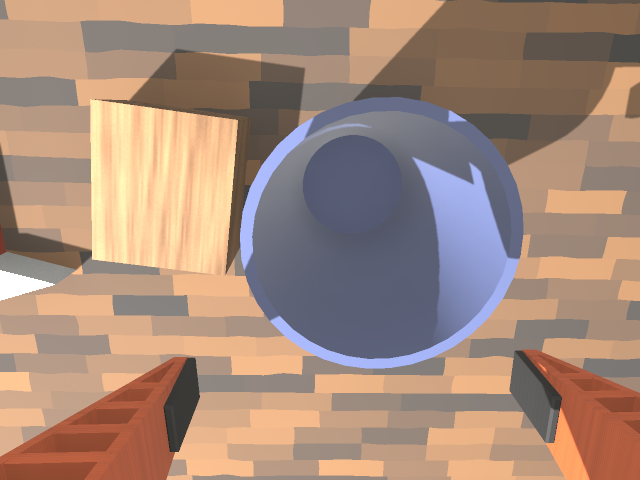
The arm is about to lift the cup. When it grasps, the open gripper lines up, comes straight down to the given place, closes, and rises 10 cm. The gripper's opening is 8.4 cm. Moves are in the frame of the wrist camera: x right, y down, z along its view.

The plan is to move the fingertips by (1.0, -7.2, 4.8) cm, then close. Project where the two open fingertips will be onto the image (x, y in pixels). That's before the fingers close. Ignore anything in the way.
(259, 145) and (481, 142)

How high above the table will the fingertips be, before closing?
5.3 cm

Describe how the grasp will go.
It's held firmly, and lifts cleanly.
